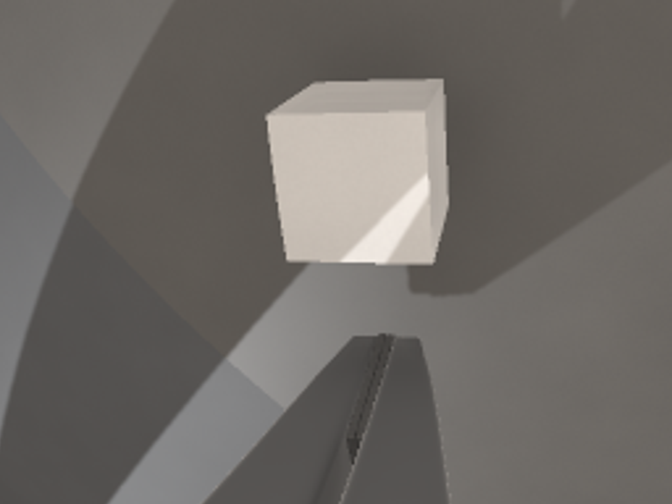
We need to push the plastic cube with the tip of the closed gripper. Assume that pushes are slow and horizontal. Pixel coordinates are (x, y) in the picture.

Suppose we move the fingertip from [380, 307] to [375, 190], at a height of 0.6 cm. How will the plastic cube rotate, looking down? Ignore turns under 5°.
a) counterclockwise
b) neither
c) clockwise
b
